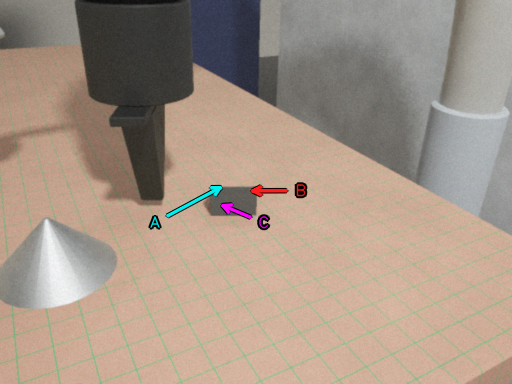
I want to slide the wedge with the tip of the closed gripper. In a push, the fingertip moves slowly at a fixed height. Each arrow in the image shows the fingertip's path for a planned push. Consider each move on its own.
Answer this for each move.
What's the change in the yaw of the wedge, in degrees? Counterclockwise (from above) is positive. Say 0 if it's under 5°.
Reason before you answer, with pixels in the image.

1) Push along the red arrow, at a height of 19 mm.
Center of mass: [233, 197]
Path: [286, 190] to [252, 190]
Looking along the push, its line passes 8 mm left of the center of mass.
Pushing on the left turns it clockwise.
Answer: -9

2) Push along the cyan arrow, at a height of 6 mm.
Center of mass: [233, 197]
Path: [167, 215] to [220, 187]
Looking along the push, its line passes 23 mm left of the center of mass.
Pushing on the left turns it clockwise.
Answer: -27
